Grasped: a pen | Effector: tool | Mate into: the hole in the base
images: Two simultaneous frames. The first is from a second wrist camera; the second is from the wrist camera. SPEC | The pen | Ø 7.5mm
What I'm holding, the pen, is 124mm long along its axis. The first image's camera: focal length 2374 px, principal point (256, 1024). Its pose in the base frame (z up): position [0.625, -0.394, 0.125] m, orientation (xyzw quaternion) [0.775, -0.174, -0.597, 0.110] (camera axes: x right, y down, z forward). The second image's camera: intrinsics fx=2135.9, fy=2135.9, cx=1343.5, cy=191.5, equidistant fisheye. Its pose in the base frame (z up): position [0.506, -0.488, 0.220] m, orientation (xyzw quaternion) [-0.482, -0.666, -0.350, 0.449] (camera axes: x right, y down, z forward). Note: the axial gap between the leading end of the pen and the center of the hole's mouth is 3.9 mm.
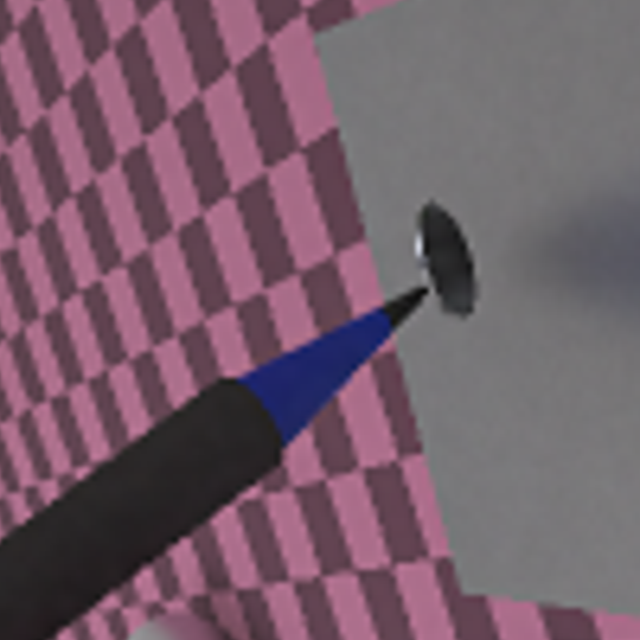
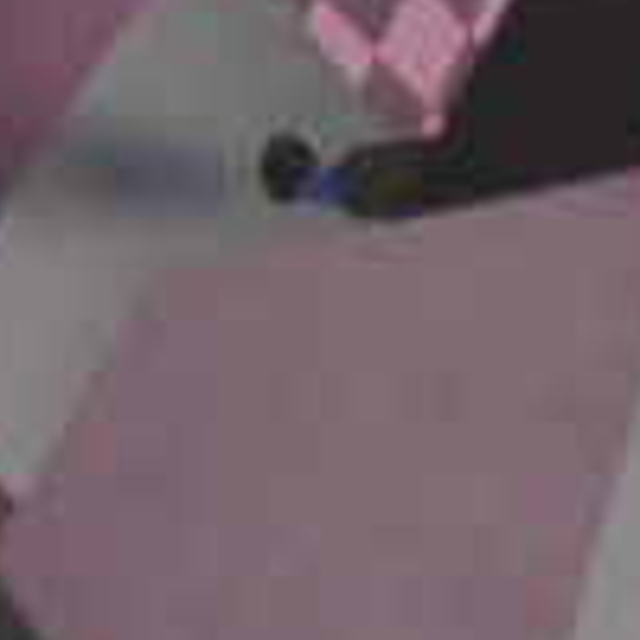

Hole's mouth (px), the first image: (445, 263)
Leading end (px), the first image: (425, 289)
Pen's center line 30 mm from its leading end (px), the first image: (117, 520)
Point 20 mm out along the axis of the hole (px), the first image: (207, 344)
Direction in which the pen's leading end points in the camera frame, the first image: [0.74, -0.62, 0.27]
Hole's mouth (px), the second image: (291, 168)
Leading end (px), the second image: (292, 191)
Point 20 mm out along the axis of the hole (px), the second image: (420, 174)
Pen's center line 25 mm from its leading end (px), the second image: (403, 178)
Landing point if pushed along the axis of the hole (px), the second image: (269, 189)
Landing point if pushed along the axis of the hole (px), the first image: (470, 274)
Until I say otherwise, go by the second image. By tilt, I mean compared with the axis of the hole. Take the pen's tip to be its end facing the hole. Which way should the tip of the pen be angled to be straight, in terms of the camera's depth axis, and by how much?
Toward the camera, 16°
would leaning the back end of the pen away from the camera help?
yes
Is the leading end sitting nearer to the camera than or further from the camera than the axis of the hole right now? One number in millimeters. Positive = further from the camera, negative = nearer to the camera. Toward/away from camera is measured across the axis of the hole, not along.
-3.1
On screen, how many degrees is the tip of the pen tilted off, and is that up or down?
4°, down
